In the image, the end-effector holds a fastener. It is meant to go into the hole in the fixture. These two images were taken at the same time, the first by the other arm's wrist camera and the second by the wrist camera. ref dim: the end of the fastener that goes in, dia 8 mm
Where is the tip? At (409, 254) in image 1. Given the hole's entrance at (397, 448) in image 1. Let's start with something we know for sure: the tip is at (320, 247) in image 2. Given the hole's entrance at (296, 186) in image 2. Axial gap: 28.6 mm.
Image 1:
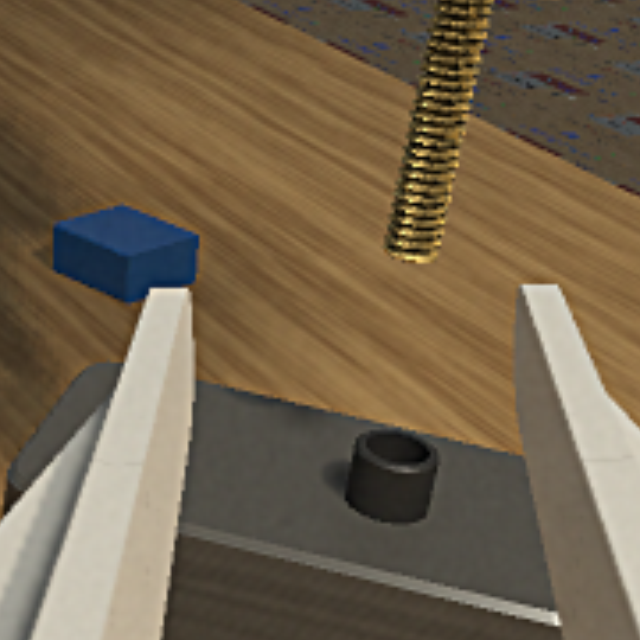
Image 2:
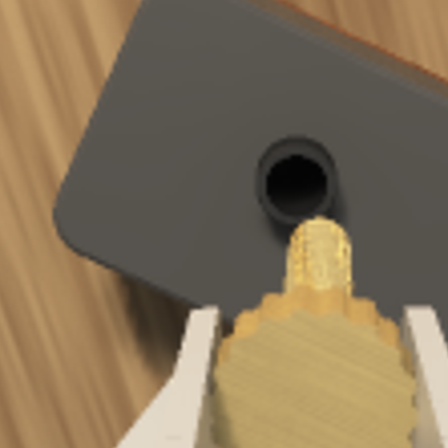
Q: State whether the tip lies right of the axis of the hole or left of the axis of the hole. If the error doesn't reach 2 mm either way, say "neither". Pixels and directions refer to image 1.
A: Left

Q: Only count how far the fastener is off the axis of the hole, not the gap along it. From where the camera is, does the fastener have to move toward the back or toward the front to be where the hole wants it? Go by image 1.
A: front

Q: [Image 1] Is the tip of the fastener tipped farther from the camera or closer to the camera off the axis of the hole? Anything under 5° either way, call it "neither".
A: neither

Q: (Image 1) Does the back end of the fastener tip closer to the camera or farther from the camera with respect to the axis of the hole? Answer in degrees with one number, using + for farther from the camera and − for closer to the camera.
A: 3
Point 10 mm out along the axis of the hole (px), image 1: (410, 385)
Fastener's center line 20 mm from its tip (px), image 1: (439, 115)
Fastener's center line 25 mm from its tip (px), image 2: (317, 306)
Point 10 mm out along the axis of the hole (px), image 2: (296, 198)
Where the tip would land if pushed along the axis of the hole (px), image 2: (316, 205)
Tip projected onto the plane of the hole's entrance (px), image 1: (372, 438)

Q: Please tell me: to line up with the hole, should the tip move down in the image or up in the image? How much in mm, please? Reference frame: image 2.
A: 3 mm up

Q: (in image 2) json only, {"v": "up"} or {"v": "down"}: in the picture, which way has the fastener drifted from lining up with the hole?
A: {"v": "down"}
